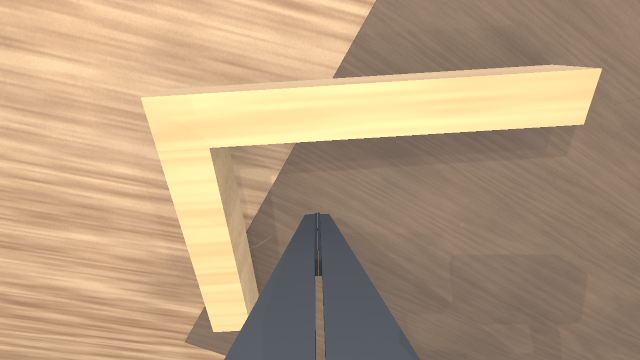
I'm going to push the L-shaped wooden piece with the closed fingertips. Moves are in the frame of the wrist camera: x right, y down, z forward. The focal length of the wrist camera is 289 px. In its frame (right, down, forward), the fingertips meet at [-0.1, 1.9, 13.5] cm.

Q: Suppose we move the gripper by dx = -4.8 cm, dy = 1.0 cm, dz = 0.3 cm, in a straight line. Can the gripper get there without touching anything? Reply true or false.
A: false
